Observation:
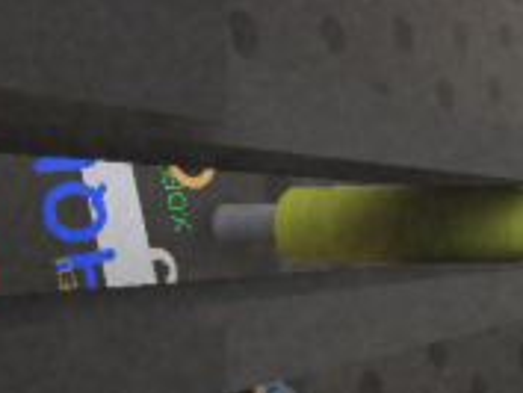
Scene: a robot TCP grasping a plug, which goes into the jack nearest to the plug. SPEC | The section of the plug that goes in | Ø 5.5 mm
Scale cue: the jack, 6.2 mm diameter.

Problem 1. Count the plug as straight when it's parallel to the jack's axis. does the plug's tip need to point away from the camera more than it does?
yes
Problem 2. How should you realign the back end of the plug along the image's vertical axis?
Tilt it up
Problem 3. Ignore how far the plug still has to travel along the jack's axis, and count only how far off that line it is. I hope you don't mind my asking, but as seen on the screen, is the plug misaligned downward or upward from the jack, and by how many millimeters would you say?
Downward, 9.7 mm
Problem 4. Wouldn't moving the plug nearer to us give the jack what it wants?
Yes
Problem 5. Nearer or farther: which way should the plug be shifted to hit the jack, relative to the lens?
Nearer
